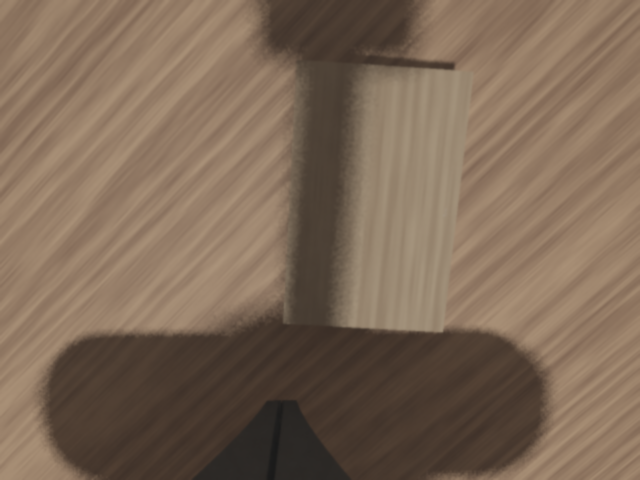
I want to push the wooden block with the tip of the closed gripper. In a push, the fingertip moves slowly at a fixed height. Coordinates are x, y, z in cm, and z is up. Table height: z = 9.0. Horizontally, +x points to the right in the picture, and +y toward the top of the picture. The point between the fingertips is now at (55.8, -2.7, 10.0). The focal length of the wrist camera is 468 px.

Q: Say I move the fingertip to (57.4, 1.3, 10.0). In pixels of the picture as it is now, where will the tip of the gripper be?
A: (336, 277)

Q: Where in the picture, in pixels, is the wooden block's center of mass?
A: (368, 199)

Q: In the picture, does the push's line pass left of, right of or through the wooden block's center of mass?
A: Through it

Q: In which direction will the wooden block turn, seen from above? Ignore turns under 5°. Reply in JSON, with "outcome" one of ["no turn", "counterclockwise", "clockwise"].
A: {"outcome": "no turn"}

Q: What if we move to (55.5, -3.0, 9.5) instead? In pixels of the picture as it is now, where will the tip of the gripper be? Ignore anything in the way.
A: (273, 408)

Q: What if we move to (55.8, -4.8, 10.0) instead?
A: (283, 472)

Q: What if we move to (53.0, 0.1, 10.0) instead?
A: (181, 320)
